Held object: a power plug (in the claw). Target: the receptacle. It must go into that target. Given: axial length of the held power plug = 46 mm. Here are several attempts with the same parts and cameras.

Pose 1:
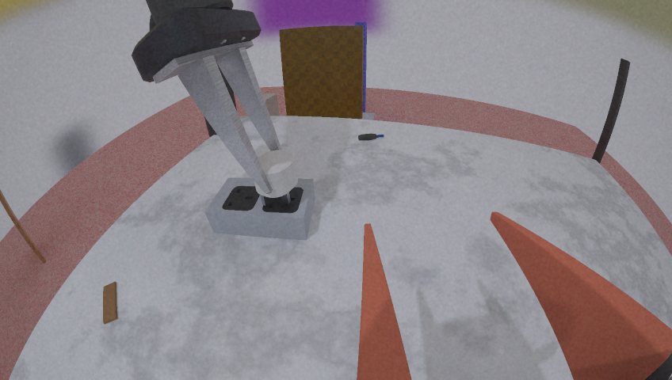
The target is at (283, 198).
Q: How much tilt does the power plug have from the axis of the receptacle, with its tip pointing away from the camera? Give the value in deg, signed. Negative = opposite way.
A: 0

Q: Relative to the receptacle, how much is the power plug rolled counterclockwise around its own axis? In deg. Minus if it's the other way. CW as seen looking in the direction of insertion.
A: -22

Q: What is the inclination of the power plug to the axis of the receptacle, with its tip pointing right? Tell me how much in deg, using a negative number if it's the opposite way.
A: 0

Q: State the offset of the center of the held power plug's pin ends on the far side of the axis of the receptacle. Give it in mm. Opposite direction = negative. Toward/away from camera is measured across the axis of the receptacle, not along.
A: -2.7
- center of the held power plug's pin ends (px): (280, 200)
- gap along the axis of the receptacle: 1.1 mm

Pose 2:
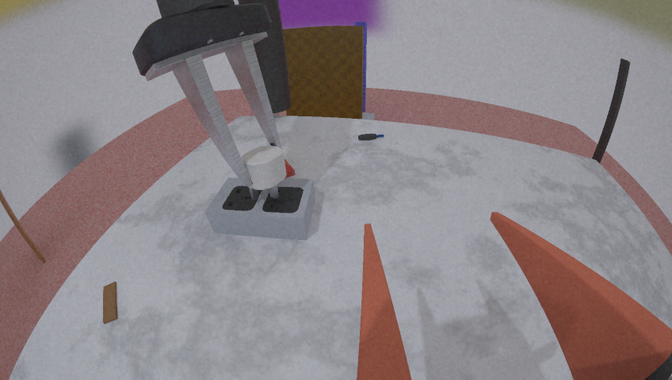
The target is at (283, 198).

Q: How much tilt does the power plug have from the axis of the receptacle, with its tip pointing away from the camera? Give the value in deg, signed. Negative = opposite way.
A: -5

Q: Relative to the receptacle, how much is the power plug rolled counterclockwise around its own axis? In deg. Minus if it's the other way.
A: -23

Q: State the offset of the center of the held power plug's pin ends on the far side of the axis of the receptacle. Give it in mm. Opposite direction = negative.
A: 4.9
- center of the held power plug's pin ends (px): (269, 195)
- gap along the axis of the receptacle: 4.3 mm

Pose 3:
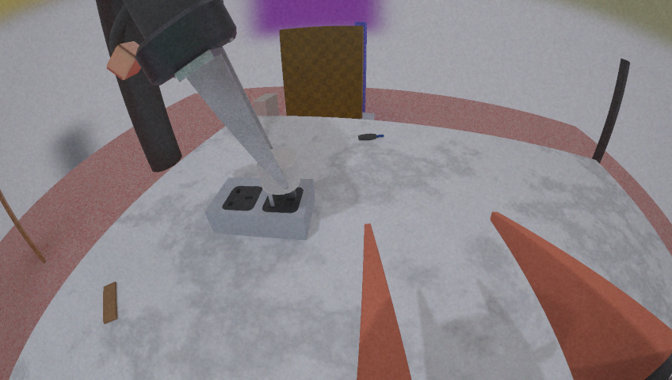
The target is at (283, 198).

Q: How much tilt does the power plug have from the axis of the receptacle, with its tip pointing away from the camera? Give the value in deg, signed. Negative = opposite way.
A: 1

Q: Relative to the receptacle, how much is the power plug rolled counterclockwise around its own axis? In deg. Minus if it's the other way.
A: 3

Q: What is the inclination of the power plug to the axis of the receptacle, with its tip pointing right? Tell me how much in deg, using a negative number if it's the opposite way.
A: 1
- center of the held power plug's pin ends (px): (284, 197)
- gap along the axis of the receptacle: 2.2 mm

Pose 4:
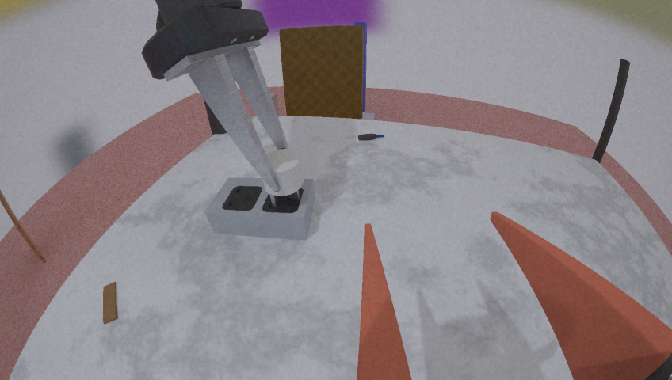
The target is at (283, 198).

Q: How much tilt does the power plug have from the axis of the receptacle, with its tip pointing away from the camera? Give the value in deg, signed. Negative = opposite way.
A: -1

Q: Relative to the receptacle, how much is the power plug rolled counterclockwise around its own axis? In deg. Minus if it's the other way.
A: -4

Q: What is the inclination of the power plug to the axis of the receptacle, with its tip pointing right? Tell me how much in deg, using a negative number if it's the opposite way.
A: 2

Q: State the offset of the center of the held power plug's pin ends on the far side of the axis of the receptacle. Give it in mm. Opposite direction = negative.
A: -1.6
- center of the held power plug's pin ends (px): (288, 198)
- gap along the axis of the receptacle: 0.5 mm

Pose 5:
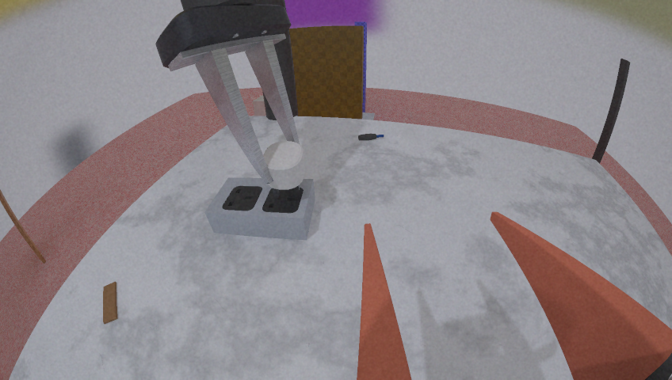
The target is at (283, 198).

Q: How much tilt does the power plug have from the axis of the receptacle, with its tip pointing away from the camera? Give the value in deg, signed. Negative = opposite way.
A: 10

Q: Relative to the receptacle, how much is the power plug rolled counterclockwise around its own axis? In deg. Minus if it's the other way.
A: 1

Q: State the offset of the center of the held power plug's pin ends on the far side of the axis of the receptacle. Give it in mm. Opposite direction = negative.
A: 9.7
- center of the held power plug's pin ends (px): (288, 188)
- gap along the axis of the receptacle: 4.8 mm

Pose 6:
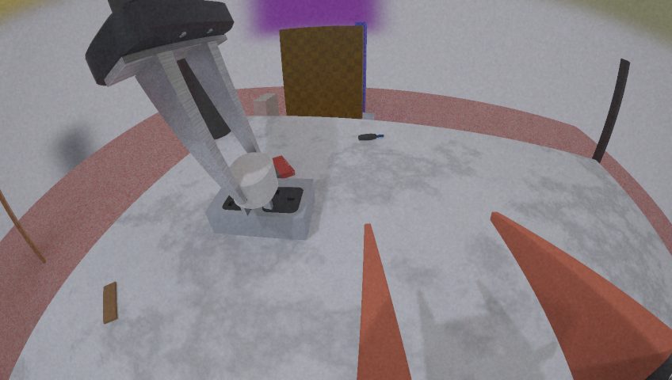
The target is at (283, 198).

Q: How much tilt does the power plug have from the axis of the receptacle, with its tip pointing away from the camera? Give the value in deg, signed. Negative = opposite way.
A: 7

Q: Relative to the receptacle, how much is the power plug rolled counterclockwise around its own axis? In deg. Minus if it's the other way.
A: -9

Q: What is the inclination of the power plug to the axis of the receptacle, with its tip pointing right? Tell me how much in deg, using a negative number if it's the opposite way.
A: 3

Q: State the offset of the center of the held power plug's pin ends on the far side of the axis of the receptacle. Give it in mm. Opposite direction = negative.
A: -20.5
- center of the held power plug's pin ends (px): (261, 206)
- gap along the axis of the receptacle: 12.8 mm

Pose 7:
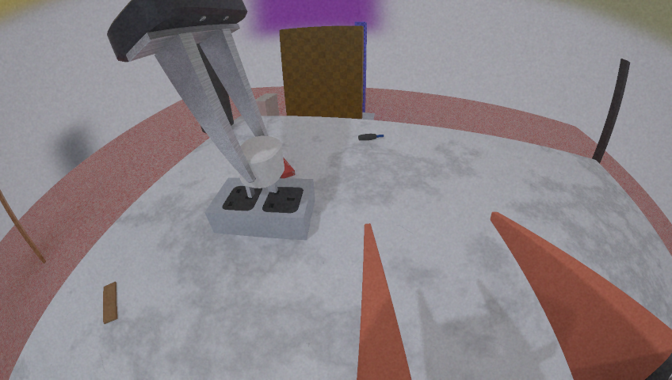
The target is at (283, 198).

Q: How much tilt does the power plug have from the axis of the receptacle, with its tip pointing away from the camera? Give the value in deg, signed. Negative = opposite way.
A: 5

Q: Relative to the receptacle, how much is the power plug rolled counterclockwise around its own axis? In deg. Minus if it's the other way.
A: -10

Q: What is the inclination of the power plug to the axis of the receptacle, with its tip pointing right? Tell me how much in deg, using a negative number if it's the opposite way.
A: -1

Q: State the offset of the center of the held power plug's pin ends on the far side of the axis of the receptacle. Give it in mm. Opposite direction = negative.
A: -8.5
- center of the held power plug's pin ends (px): (266, 189)
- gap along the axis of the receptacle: 20.9 mm

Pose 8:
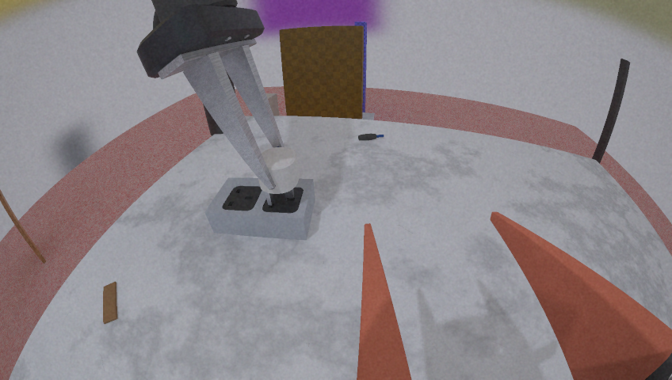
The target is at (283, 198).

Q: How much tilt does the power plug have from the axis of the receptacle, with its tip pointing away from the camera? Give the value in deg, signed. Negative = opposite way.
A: 0

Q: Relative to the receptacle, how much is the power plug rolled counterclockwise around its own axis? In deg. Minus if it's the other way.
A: 0

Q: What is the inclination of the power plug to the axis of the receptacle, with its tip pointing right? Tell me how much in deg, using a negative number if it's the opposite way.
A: 0

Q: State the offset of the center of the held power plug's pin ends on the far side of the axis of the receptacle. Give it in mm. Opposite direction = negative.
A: 0.0
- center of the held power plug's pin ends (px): (282, 196)
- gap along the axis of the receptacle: 2.6 mm
